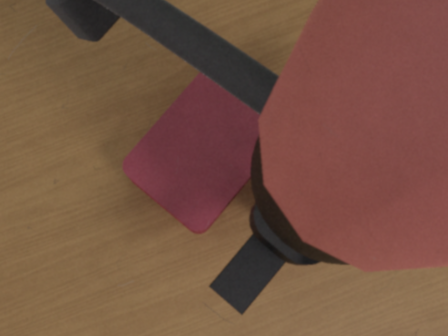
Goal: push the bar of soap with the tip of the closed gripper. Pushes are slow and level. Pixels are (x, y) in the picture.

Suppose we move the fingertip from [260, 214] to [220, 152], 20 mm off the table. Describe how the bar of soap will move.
It slides along with almost no turn.
